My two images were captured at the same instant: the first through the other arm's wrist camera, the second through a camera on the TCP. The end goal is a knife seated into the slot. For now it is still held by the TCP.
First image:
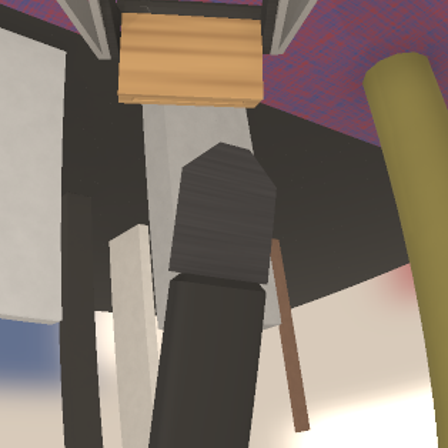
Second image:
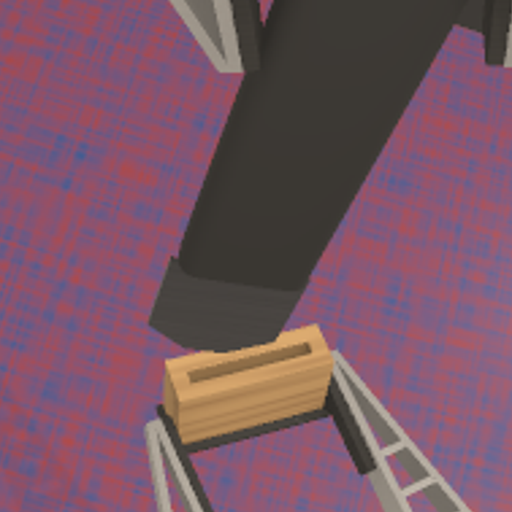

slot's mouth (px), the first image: (189, 101)
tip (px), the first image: (234, 146)
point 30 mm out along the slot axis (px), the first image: (187, 225)
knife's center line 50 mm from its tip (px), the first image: (210, 356)
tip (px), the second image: (203, 349)
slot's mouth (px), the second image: (250, 361)
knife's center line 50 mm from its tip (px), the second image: (267, 213)
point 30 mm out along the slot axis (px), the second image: (262, 279)
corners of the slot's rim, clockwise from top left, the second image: (186, 370), (307, 341), (312, 352), (191, 382)
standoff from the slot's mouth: 10.8 mm
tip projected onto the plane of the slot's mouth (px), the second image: (201, 376)
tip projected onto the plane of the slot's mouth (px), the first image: (234, 102)
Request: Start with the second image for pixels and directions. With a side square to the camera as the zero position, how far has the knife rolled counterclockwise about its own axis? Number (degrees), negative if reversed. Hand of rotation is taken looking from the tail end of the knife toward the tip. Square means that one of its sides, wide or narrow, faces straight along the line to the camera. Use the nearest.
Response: 20
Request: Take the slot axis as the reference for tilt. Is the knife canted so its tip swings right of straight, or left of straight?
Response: Left
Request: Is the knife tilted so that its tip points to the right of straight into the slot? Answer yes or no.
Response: no
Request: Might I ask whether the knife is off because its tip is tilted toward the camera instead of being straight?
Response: No
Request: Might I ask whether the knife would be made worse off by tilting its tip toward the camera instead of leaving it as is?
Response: No
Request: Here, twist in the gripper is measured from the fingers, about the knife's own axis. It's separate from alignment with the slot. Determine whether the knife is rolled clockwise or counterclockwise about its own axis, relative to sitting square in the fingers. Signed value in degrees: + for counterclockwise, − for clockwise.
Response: 2
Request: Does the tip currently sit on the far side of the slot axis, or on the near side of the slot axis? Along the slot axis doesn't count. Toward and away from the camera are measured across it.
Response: near side
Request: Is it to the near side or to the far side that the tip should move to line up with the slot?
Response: far side
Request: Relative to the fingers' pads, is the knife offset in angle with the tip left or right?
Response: left
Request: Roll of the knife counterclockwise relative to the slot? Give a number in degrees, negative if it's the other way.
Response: -19
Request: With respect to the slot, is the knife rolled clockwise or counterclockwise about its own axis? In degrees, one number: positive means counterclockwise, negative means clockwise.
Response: -19
